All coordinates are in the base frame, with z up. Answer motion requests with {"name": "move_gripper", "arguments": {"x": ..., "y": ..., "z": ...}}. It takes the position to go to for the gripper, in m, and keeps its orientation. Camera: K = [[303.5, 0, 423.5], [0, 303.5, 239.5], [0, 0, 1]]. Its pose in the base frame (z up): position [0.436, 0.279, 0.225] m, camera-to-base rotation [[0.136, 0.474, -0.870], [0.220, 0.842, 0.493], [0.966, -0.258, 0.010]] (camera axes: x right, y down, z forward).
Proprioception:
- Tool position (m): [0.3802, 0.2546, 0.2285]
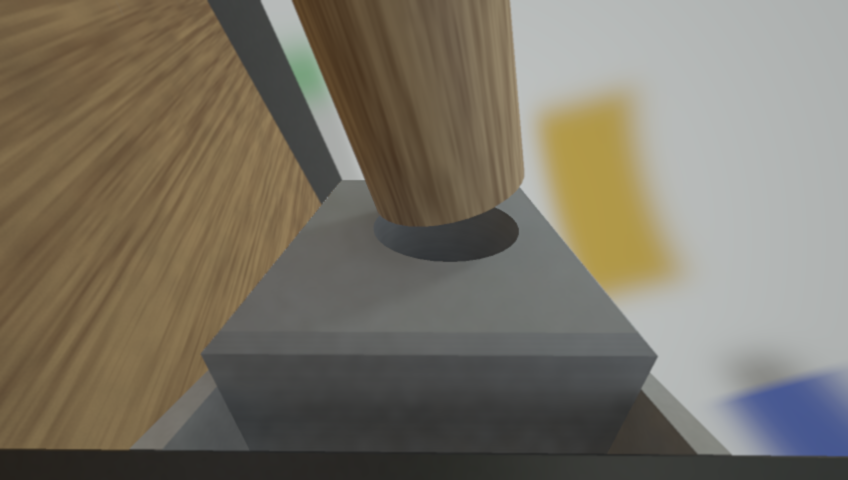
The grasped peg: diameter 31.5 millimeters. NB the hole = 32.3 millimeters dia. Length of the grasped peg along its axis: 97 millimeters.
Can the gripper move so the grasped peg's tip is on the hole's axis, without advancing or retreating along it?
{"name": "move_gripper", "arguments": {"x": 0.3804, "y": 0.2546, "z": 0.2284}}
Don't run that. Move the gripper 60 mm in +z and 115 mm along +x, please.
{"name": "move_gripper", "arguments": {"x": 0.4952, "y": 0.2546, "z": 0.2885}}
